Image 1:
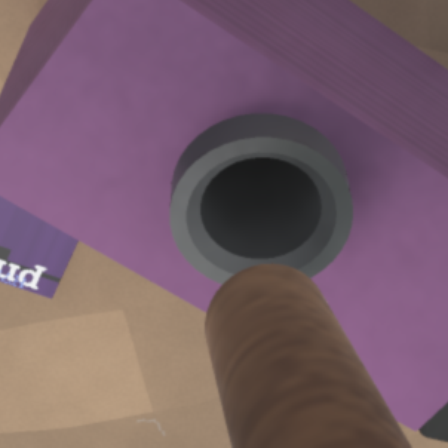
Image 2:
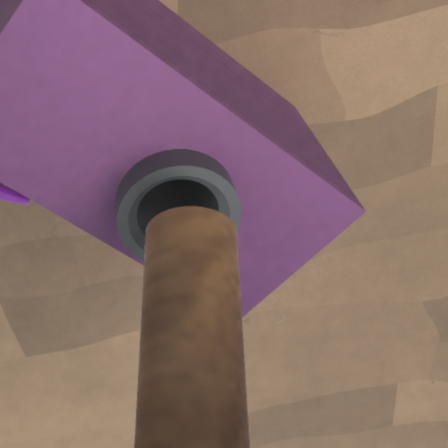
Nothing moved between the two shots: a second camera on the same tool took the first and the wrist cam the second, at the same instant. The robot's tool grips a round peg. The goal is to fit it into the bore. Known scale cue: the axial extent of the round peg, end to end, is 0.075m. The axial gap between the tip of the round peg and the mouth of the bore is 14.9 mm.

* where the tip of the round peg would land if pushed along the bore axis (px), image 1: [262, 257]
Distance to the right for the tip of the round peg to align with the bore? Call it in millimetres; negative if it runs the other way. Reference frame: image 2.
-1.6
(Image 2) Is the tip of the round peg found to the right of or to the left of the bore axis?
right
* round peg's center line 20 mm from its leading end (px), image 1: [294, 392]
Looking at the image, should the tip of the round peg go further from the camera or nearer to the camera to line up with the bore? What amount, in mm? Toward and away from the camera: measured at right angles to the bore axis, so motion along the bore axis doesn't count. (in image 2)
7.0 mm further
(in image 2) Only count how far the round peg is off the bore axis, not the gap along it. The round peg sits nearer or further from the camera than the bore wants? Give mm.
Nearer, 7.0 mm.
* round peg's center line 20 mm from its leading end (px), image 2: [191, 329]
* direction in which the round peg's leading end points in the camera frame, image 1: [-0.14, -0.12, 0.98]
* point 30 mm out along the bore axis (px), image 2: [201, 318]
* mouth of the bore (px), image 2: [178, 219]
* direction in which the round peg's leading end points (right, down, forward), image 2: [0.09, -0.77, 0.63]
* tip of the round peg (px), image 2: [190, 234]
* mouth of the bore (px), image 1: [261, 217]
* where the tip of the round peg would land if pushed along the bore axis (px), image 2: [180, 191]
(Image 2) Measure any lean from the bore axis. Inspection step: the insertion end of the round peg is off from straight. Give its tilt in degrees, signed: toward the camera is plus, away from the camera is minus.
16°
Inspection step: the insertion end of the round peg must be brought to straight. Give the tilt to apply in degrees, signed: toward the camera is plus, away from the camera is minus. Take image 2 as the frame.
-16°
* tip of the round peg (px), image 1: [267, 324]
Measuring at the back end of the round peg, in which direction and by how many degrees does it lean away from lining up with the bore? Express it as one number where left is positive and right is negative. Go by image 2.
+11°
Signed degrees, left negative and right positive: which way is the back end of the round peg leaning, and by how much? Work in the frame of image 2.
-11°
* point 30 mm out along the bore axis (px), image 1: [271, 362]
